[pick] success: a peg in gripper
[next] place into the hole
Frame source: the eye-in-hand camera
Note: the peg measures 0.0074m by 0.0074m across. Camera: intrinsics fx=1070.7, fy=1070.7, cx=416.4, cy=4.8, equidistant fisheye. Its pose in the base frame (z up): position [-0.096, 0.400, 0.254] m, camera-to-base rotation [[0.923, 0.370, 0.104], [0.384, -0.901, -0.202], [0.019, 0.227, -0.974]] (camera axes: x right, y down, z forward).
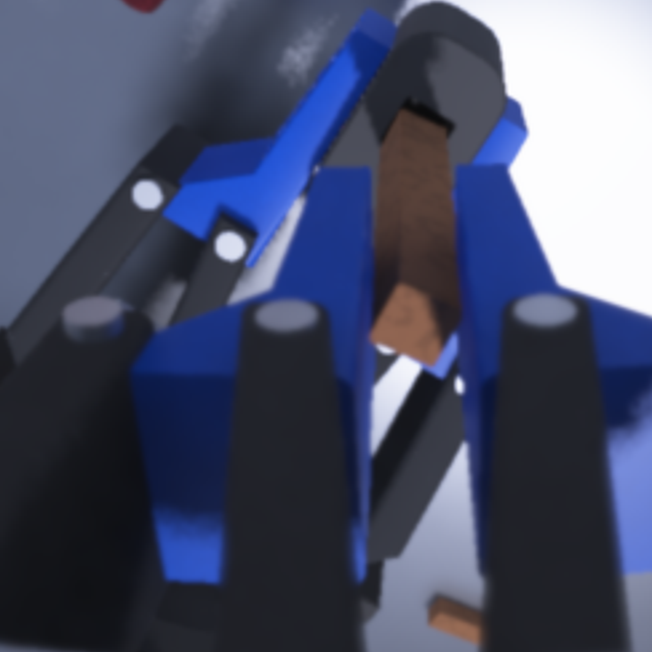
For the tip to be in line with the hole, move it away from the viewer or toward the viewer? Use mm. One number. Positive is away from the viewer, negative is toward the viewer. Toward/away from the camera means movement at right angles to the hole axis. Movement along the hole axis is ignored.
-1
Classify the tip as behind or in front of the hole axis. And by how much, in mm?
1 mm behind
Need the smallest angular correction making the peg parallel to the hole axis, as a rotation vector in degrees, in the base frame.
[-1, -4, 0]
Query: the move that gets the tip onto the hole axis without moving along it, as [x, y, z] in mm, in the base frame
[0.3, 1.3, 0.0]
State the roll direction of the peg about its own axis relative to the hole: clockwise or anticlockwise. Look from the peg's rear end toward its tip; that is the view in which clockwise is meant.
Anticlockwise
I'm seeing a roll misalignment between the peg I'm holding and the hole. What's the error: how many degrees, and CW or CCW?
5° CCW
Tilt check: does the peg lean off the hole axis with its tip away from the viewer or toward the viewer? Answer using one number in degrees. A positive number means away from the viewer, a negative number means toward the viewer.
-2
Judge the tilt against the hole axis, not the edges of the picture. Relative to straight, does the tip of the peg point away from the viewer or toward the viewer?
toward
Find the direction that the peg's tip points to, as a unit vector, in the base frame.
[0.01, 0.00, -1.00]
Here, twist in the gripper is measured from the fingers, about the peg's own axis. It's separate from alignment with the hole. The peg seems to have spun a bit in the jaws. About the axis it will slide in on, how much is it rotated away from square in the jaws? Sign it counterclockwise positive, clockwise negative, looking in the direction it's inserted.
-27°
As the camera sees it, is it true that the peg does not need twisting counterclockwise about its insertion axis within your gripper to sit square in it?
No
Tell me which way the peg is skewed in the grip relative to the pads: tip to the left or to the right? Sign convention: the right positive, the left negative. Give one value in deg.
0
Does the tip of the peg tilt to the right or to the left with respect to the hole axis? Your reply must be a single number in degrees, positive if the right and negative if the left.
-4
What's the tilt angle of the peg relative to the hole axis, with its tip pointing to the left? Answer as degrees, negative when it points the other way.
4
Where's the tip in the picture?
[412, 141]
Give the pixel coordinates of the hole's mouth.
[418, 132]
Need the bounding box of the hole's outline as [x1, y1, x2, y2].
[378, 94, 458, 170]
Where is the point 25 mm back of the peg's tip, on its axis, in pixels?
[414, 210]
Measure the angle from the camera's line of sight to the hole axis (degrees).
18
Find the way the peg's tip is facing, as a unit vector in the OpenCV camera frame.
[-0.01, -0.22, 0.97]
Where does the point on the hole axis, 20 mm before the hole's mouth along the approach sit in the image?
[410, 179]
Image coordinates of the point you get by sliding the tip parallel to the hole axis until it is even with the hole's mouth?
[412, 140]
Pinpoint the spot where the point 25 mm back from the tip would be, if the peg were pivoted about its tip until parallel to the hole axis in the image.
[401, 202]
